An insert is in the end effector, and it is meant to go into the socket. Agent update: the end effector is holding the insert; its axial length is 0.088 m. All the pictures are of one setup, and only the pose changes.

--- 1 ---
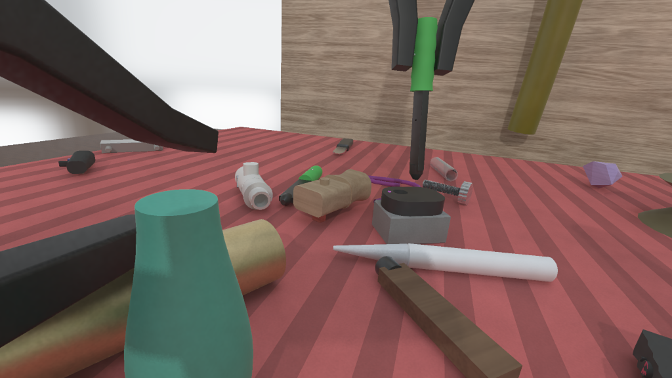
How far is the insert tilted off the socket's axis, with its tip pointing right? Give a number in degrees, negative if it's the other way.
5

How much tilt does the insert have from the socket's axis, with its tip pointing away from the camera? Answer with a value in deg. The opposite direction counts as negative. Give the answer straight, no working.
-5

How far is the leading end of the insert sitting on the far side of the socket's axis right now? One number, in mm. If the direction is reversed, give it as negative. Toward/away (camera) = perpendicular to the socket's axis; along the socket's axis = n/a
3.9

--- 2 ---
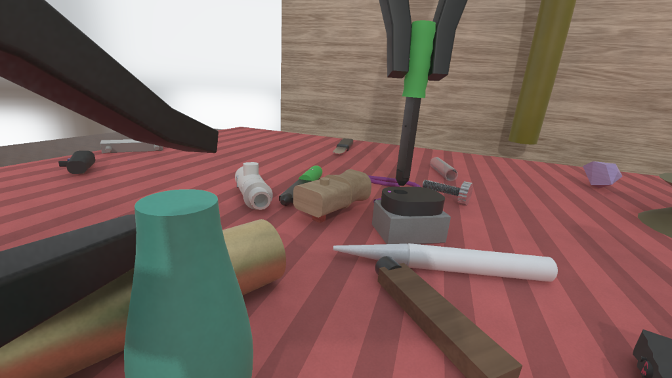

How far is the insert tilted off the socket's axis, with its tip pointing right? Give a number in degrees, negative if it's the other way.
0

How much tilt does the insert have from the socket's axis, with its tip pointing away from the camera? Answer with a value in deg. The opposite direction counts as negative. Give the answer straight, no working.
0

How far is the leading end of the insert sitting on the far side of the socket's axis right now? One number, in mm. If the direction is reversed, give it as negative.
0.0

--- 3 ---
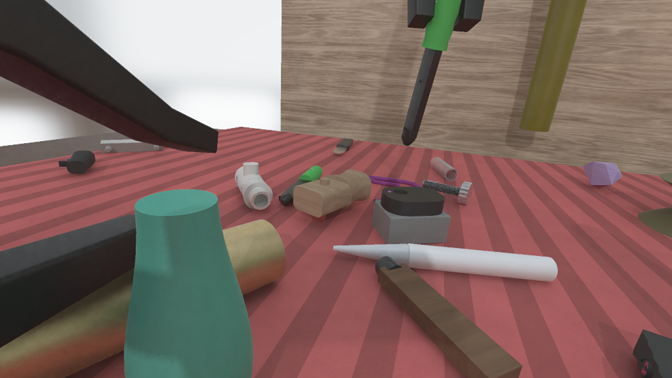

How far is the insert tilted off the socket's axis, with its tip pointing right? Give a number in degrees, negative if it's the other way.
-8

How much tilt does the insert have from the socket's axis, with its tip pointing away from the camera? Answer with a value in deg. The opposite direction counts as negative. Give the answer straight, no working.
10

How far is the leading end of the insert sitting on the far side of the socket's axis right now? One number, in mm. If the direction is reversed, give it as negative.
-2.0
